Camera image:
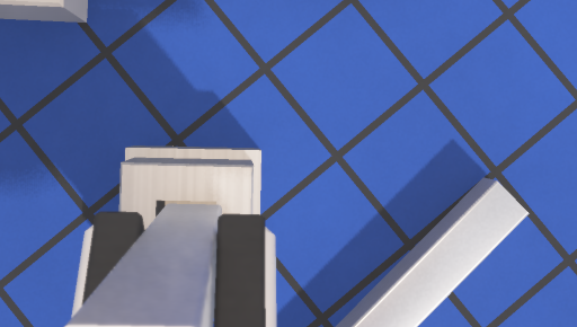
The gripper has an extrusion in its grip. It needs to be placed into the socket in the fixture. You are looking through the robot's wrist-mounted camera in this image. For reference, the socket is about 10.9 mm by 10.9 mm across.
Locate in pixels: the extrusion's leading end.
[192, 232]
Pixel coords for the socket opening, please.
[185, 231]
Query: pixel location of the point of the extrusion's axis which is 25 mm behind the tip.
[183, 256]
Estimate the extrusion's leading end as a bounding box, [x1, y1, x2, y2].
[163, 203, 221, 262]
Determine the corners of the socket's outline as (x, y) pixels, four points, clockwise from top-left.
[155, 200], [216, 201], [214, 262], [154, 261]
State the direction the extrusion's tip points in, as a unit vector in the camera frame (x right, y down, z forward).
[-0.02, 0.06, 1.00]
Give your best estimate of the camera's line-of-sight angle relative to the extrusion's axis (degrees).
8
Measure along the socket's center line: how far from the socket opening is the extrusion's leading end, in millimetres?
Unclear from nearly end-on: about 0 to 10 mm. A side view would settle it.
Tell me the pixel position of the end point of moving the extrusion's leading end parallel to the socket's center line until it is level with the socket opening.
[194, 229]
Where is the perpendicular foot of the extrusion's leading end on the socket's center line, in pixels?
[183, 234]
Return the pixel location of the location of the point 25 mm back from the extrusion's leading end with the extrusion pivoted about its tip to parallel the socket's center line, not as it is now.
[183, 256]
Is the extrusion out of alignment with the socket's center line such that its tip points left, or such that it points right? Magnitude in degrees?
0°
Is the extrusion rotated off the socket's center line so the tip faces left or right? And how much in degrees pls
0°
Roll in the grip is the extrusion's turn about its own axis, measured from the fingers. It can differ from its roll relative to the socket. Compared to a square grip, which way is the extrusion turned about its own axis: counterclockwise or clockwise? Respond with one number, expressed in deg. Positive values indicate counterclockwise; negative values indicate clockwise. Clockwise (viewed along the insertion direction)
0
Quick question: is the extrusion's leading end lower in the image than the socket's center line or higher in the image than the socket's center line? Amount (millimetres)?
0 mm
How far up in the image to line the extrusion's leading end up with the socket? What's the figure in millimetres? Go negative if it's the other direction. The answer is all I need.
0
